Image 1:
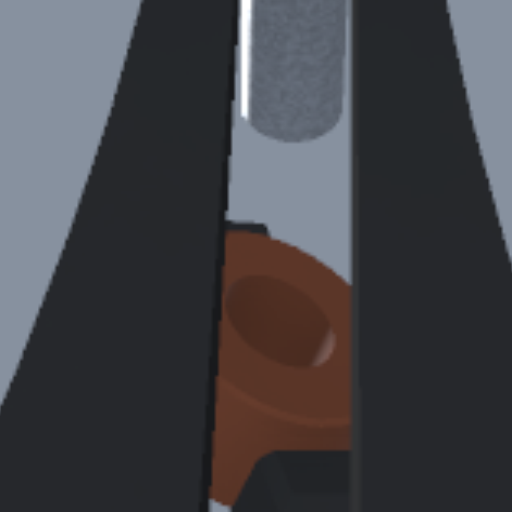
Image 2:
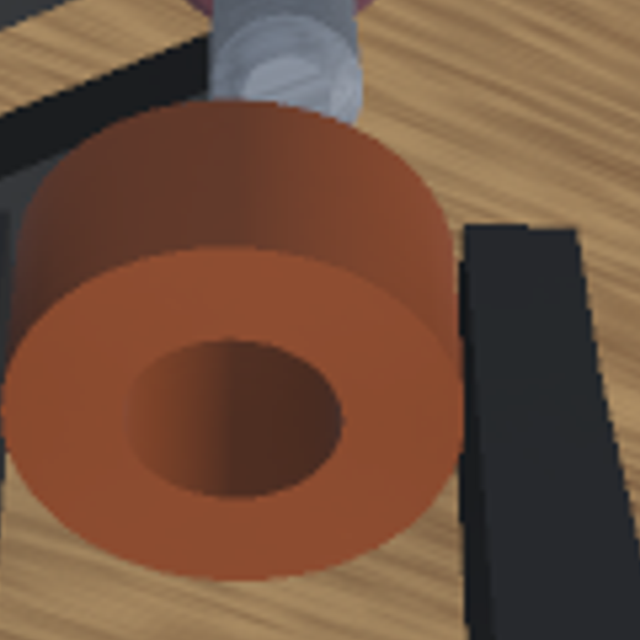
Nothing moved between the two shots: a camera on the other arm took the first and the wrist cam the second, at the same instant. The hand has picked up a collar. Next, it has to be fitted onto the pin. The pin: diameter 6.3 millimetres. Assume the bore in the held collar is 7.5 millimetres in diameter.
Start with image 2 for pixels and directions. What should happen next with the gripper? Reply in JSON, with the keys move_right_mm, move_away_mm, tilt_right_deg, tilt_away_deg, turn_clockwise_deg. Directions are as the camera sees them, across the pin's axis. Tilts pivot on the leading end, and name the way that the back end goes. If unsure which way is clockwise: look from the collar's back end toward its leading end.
{"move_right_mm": 2.1, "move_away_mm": -1.1, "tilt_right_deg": 1, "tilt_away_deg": -23, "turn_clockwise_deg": 0}
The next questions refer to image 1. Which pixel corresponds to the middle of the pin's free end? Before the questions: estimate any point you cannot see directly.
(291, 121)
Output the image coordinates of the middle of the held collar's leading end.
(279, 320)
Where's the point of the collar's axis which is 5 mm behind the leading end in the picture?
(250, 381)
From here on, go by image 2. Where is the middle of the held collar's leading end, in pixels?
(235, 261)
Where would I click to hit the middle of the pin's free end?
(287, 99)
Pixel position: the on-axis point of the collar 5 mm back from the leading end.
(233, 366)
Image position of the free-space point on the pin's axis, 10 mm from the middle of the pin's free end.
(290, 188)
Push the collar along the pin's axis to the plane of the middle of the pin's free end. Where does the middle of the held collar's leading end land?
(236, 127)
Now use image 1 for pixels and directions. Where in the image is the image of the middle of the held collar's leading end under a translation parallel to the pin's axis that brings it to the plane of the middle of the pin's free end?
(284, 148)
